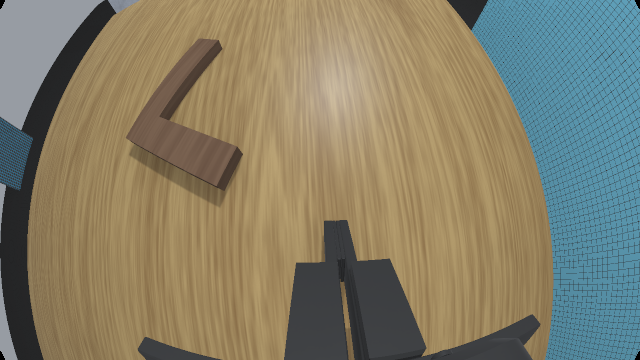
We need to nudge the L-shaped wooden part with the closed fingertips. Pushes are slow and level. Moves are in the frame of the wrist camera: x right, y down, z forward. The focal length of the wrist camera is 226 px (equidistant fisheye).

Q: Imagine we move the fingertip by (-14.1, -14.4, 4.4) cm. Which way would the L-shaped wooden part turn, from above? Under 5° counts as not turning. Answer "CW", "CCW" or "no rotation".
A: CCW

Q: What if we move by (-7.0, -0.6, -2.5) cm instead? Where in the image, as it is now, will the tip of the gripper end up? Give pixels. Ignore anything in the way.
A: (192, 226)

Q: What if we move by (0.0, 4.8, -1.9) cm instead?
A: (335, 323)
